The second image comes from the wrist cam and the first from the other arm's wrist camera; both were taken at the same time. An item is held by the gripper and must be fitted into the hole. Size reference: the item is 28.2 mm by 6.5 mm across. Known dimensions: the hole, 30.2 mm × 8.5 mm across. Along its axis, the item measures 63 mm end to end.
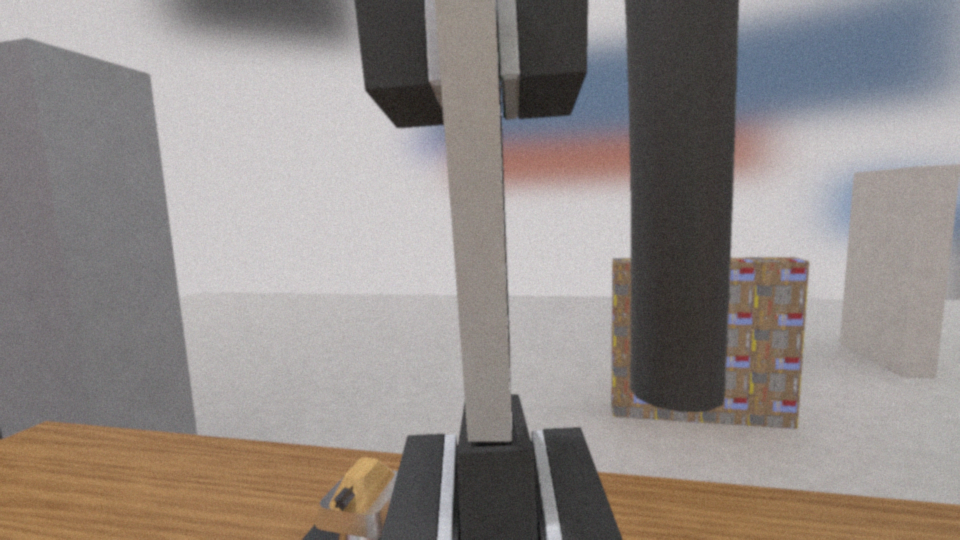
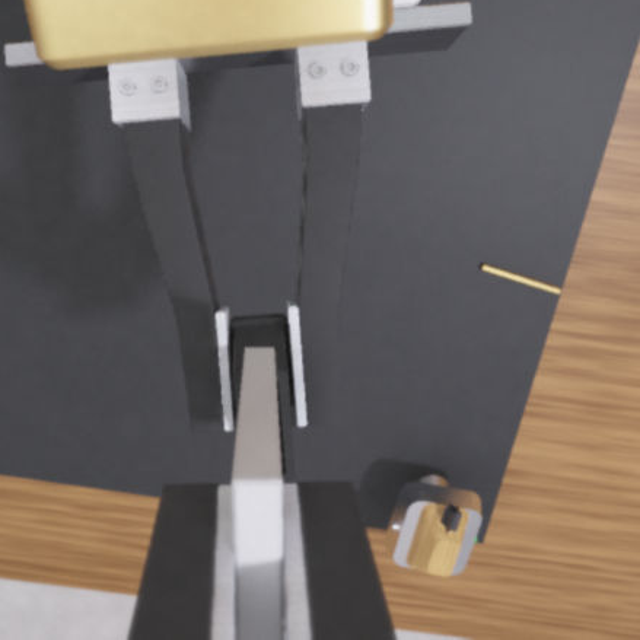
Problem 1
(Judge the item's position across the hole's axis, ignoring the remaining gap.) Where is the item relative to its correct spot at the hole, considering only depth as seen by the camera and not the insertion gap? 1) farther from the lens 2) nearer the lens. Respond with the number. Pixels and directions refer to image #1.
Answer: 2
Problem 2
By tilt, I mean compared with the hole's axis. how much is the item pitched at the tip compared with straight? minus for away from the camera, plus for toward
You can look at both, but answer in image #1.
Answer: -18.4°
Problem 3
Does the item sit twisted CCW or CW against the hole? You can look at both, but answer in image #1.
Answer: It sits twisted 3.5° CW.
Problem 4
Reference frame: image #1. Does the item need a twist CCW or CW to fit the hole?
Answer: It needs a 3.5° twist CCW.
